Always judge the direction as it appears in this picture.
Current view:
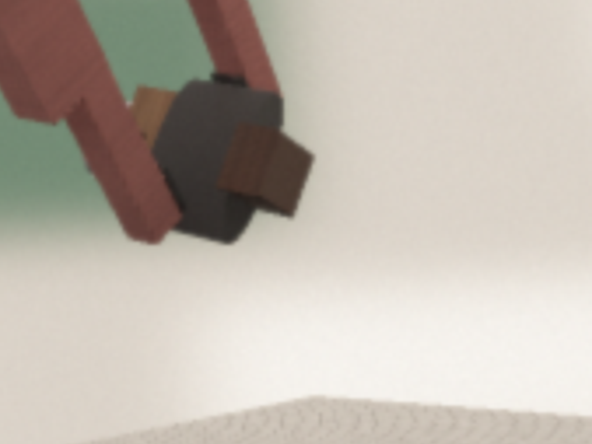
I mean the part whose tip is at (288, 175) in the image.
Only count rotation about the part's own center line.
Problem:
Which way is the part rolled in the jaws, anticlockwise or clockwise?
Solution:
Anticlockwise
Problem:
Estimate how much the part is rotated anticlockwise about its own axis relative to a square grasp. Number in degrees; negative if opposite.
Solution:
28.4
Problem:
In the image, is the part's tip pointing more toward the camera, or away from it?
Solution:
Toward
